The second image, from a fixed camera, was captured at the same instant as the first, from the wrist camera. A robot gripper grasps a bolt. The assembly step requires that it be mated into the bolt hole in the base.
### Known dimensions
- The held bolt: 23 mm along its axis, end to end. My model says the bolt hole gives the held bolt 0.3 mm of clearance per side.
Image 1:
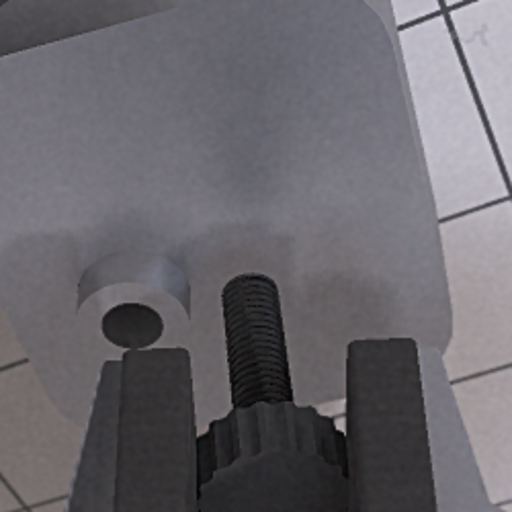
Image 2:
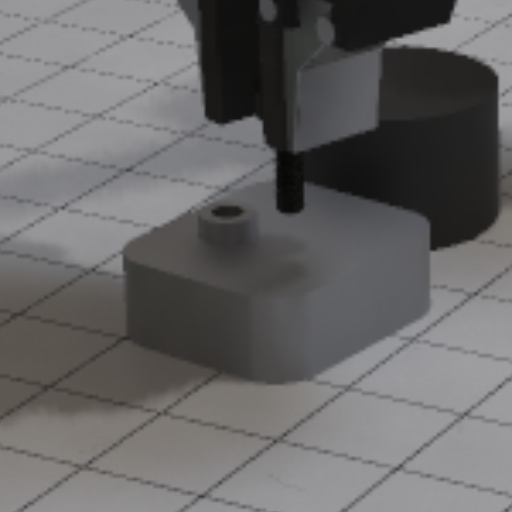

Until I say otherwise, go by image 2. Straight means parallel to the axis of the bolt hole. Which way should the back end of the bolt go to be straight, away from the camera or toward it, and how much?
Away from the camera, 4 degrees.

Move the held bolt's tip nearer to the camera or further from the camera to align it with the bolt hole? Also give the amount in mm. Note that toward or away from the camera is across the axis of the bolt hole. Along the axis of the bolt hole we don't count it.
further, 5.3 mm
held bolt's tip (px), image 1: (249, 292)
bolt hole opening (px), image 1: (132, 326)
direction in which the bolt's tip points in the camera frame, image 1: [-0.02, -0.78, 0.63]
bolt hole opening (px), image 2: (227, 211)
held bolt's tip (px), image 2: (290, 208)
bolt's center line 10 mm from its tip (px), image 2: (289, 155)
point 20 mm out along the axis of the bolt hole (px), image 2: (223, 101)
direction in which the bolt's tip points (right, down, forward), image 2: [-0.02, 0.89, 0.46]
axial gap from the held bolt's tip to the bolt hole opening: 2.3 mm
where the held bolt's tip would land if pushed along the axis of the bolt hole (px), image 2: (290, 221)
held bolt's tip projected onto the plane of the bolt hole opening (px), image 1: (249, 274)

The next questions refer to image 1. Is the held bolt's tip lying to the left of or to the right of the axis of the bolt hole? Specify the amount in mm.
right, 10.2 mm

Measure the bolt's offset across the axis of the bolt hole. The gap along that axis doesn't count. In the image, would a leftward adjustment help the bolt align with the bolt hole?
Yes
